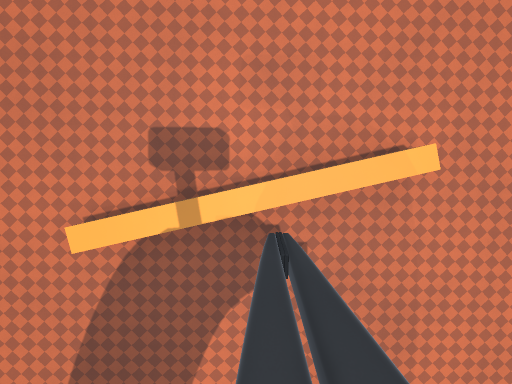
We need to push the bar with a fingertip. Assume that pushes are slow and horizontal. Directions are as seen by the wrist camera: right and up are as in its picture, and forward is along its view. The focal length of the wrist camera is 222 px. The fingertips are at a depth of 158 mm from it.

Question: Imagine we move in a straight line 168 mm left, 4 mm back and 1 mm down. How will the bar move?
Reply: It slides along with almost no turn.
